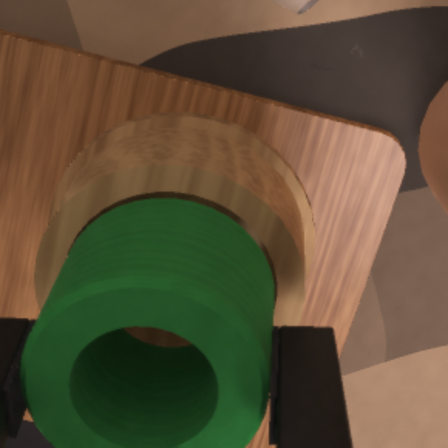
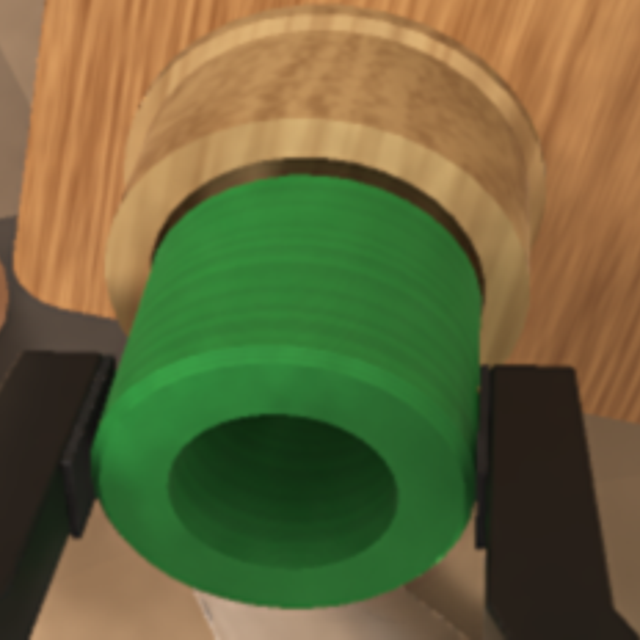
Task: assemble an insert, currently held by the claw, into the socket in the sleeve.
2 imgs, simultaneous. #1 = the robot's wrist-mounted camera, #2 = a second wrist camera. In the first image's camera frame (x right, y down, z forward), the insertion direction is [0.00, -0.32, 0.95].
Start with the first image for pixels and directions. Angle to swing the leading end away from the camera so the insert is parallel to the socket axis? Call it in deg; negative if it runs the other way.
0
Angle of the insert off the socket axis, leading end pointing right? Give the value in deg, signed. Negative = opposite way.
0
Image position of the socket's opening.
[170, 288]
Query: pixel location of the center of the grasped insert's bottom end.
[168, 293]
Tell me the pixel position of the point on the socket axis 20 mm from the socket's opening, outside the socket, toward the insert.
[152, 363]
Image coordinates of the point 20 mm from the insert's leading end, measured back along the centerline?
[148, 370]
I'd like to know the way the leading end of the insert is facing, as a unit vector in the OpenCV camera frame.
[0.01, -0.33, 0.95]
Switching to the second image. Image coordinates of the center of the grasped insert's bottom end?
[315, 306]
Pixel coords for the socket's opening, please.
[318, 289]
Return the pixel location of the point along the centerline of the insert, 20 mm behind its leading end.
[289, 457]
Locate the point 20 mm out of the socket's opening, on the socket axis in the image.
[291, 437]
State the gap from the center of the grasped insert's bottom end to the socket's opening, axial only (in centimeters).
0.2 cm
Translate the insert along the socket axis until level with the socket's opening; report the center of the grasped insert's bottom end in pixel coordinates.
[318, 292]
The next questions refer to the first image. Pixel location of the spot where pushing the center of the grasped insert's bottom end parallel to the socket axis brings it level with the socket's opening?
[170, 286]
